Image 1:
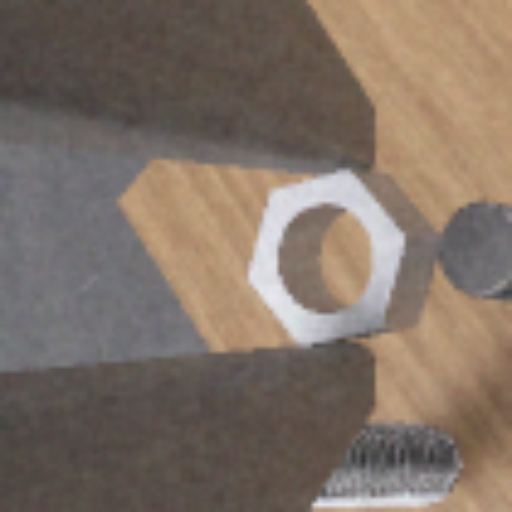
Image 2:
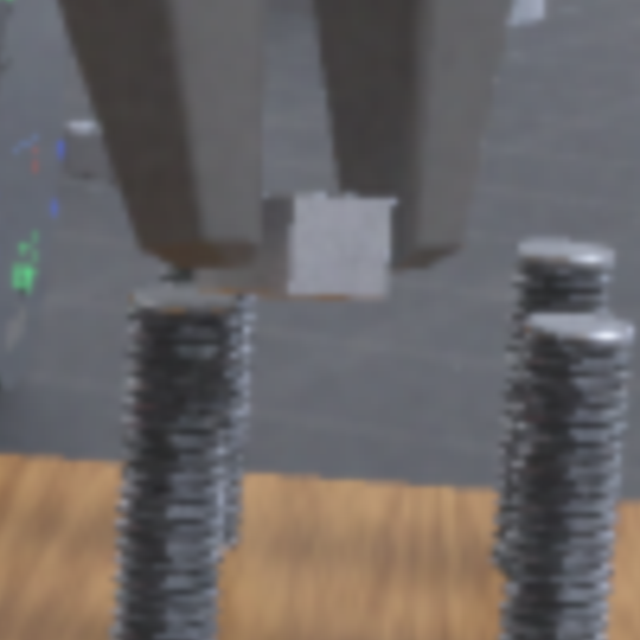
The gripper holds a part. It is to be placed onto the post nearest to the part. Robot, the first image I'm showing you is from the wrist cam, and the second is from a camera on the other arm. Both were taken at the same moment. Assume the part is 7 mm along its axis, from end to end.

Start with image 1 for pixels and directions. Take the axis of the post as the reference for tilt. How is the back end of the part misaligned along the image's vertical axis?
Tilted down
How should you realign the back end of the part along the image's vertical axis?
Tilt it up
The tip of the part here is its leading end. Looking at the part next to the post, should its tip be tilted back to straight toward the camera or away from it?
Its tip should be tilted back toward the camera.
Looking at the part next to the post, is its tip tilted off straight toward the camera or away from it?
Its tip is tilted off away from the camera.
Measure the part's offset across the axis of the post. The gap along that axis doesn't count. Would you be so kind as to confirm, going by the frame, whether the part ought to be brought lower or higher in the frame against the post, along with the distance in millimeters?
Higher, 2.6 mm
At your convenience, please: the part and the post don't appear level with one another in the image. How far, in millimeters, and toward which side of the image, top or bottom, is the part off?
Toward the bottom, 2.6 mm
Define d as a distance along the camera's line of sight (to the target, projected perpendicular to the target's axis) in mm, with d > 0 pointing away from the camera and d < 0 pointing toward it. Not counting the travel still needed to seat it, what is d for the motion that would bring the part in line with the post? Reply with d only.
-9.3
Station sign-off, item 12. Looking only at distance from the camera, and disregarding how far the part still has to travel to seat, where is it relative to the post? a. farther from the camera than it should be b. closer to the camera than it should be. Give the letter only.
a
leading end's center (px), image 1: [366, 259]
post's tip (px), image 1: [477, 247]
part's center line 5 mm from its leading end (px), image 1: [336, 259]
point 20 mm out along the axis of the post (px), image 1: [328, 217]
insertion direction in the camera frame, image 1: [0.57, 0.07, 0.82]
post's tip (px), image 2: [183, 295]
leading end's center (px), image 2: [292, 294]
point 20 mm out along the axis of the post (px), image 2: [200, 10]
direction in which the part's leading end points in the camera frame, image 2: [-0.05, 1.00, 0.07]
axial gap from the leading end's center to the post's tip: 1.7 mm
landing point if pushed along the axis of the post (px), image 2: [290, 318]
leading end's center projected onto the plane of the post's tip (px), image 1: [378, 261]
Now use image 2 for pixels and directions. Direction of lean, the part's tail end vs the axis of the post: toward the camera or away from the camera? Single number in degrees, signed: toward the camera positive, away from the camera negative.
-8.6
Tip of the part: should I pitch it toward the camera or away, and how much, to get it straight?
Away, 8.6°
